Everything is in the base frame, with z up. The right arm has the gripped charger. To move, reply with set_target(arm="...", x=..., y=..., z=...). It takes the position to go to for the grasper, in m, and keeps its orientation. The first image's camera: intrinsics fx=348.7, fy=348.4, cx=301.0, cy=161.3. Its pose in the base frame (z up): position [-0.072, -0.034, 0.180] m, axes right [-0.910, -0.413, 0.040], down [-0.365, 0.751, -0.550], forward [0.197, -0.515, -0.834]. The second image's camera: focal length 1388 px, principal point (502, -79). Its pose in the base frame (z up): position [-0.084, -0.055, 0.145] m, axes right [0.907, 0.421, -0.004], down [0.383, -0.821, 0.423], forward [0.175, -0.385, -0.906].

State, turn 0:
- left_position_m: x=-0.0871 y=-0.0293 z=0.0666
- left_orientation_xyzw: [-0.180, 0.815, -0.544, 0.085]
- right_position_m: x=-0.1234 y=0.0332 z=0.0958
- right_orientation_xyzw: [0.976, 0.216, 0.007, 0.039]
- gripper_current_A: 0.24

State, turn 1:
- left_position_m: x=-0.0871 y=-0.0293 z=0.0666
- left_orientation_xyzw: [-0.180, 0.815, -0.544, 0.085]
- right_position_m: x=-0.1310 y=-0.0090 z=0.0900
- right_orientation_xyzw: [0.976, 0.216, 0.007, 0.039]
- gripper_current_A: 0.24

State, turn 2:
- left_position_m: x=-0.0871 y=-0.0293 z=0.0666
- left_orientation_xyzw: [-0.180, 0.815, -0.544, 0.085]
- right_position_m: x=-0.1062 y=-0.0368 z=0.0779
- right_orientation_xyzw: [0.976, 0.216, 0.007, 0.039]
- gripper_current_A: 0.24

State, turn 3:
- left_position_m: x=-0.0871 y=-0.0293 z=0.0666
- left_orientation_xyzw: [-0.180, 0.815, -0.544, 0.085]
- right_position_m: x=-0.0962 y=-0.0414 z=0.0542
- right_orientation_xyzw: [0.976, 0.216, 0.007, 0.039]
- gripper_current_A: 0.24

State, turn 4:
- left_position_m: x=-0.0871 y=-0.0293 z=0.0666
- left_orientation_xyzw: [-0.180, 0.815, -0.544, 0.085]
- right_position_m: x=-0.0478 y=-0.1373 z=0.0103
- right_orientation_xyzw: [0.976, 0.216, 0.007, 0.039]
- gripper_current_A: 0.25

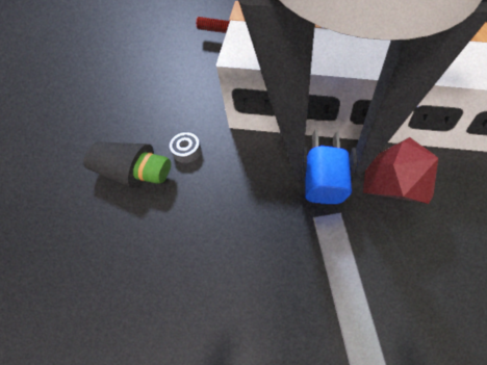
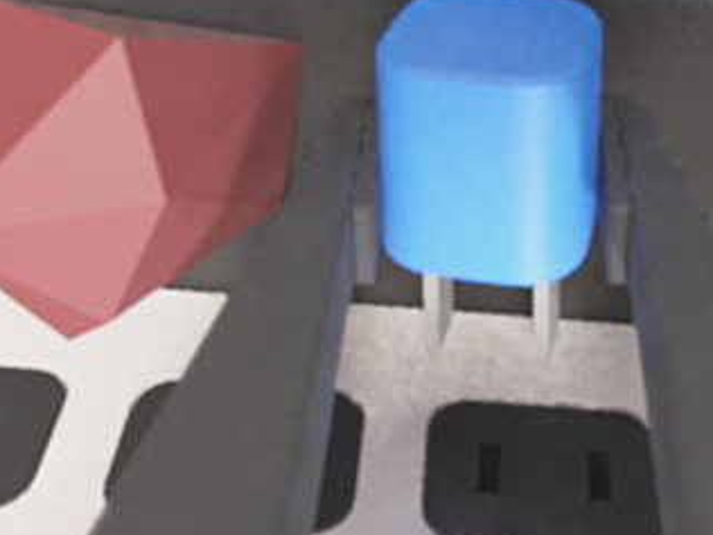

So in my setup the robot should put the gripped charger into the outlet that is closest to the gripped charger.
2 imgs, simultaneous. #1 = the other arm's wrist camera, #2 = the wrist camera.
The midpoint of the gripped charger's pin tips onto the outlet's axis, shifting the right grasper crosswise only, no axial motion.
set_target(arm="right", x=-0.0411, y=-0.1349, z=0.0173)
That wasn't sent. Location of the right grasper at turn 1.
x=-0.1310 y=-0.0090 z=0.0900
